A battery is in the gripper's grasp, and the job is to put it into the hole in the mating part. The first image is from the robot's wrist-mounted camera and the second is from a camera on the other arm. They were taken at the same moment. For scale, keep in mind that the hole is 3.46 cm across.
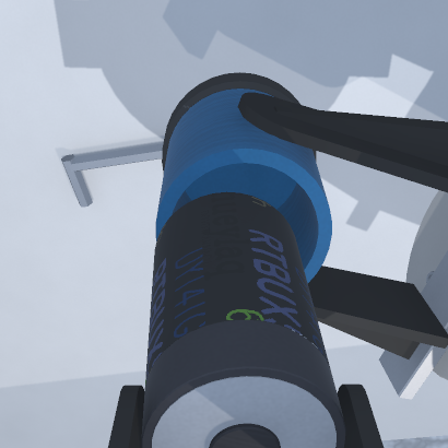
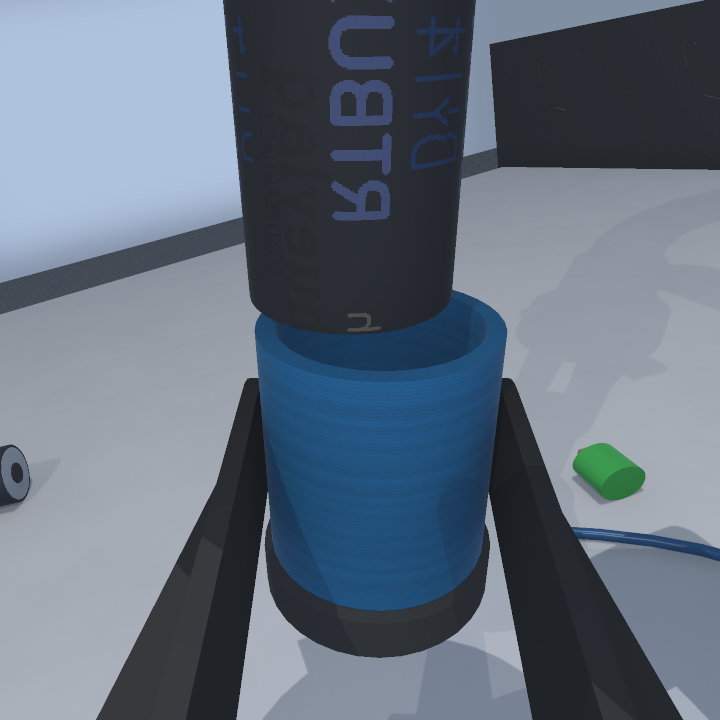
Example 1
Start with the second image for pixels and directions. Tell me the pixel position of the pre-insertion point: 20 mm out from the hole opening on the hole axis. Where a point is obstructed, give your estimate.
(382, 199)
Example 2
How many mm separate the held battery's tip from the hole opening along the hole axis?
4 mm
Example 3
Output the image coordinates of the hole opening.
(380, 321)
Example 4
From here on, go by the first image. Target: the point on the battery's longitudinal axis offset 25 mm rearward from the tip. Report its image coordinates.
(232, 320)
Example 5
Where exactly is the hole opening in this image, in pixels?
(243, 235)
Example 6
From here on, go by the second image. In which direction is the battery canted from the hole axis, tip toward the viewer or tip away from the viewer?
away
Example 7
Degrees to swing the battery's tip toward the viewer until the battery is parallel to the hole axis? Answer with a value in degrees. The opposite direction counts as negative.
2
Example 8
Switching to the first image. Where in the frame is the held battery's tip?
(226, 258)
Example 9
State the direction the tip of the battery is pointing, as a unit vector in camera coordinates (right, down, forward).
[-0.05, -0.63, 0.78]
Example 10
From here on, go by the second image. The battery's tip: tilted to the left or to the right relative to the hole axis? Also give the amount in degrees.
0 degrees
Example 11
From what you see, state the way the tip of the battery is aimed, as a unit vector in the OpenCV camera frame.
[0.00, 0.87, 0.49]
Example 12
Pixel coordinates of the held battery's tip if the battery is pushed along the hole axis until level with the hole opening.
(351, 315)
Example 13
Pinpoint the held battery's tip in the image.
(350, 291)
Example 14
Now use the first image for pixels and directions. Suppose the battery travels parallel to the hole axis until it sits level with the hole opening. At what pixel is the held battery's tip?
(226, 249)
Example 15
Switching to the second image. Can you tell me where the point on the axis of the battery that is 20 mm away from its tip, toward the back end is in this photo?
(350, 166)
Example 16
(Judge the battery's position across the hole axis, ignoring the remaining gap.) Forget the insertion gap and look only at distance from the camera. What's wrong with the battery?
Too far from the camera.
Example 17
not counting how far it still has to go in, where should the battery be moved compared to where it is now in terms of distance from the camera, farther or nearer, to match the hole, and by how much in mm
nearer, 3 mm
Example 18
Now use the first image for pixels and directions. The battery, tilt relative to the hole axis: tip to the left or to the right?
left
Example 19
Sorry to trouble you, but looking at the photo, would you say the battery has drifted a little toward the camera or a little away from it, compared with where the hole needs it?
away
